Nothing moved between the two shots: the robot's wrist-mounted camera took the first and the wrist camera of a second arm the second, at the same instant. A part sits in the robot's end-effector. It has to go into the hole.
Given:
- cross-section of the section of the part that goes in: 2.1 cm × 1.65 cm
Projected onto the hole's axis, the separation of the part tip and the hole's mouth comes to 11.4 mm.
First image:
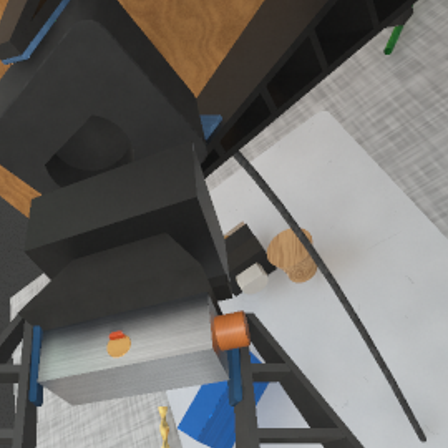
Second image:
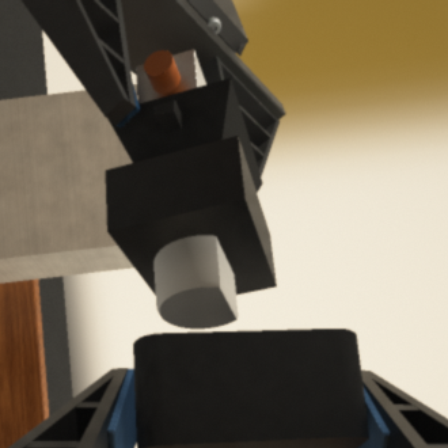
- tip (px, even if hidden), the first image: [132, 183]
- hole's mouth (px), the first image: [89, 159]
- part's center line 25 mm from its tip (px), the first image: [133, 261]
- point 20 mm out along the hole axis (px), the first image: [89, 211]
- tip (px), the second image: [204, 309]
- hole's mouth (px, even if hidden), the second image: [233, 369]
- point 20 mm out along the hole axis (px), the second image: [227, 289]
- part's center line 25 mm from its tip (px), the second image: [195, 213]
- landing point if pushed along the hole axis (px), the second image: [207, 357]
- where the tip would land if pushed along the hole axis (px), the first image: [130, 155]
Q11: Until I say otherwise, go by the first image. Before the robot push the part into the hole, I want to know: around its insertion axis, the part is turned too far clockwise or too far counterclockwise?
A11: Too far clockwise
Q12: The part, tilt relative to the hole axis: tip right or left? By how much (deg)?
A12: 3° right
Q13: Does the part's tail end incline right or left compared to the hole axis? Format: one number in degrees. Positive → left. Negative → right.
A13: 3
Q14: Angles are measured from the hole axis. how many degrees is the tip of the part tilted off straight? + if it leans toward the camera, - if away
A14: +3°
